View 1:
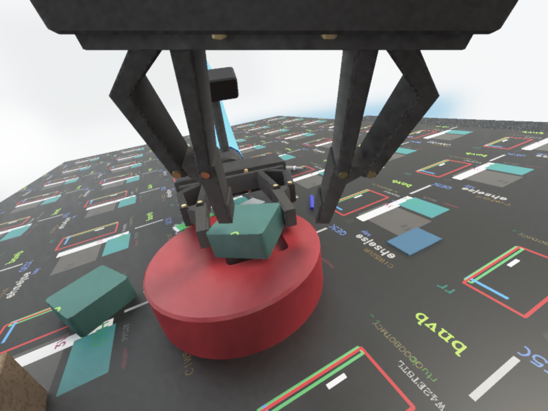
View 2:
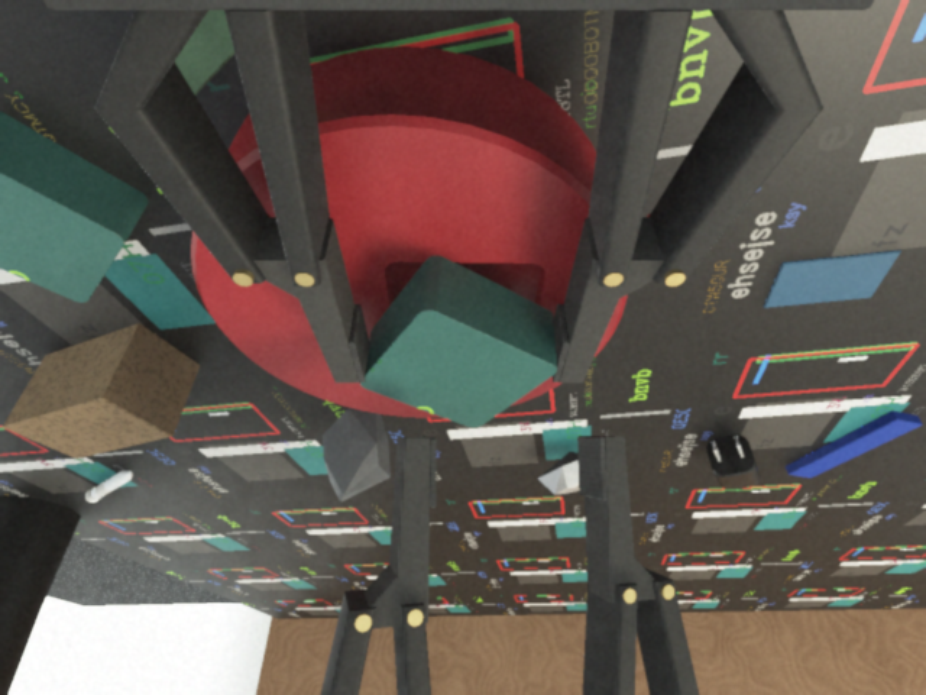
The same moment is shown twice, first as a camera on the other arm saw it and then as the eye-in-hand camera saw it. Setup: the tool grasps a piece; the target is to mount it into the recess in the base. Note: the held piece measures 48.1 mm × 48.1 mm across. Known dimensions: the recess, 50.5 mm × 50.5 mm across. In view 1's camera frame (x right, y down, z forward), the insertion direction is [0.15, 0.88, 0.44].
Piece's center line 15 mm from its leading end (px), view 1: [246, 225]
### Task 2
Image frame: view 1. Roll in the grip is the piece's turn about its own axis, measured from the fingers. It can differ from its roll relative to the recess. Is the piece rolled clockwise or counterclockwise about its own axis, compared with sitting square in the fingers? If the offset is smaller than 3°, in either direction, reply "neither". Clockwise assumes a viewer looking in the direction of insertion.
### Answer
Clockwise
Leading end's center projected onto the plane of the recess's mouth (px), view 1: [251, 242]
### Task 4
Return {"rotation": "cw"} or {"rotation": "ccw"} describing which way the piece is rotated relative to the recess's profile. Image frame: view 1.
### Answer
{"rotation": "cw"}
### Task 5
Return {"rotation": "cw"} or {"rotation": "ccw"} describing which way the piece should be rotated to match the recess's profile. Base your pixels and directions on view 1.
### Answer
{"rotation": "ccw"}
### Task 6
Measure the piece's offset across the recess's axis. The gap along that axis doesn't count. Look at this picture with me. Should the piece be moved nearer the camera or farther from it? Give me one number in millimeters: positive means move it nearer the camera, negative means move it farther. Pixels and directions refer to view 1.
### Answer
-2.2 mm
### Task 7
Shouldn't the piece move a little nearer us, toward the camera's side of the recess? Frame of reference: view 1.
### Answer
No
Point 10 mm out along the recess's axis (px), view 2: [463, 338]
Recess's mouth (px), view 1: [253, 240]
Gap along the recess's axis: 2.2 mm
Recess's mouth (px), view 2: [464, 316]
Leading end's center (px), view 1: [251, 240]
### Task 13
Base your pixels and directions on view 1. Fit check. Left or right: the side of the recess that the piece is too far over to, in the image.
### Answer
Left
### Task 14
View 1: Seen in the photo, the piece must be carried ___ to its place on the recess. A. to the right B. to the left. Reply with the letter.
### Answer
A
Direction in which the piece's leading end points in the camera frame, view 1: [0.20, 0.88, 0.44]
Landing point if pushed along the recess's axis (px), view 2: [459, 319]
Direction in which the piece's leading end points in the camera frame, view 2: [0.07, -0.79, 0.61]
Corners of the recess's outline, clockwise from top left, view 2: [382, 261], [547, 263], [529, 359], [398, 357]
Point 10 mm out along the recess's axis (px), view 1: [251, 230]
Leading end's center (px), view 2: [459, 324]
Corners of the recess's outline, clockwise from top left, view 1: [222, 233], [274, 220], [289, 248], [226, 266]
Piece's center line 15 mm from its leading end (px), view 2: [456, 359]
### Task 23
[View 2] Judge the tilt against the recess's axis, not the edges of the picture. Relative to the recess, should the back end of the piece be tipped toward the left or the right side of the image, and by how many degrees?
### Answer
Toward the right side, 2.8 degrees
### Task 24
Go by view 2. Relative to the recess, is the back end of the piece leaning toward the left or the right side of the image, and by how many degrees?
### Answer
Toward the left side, 2.8 degrees
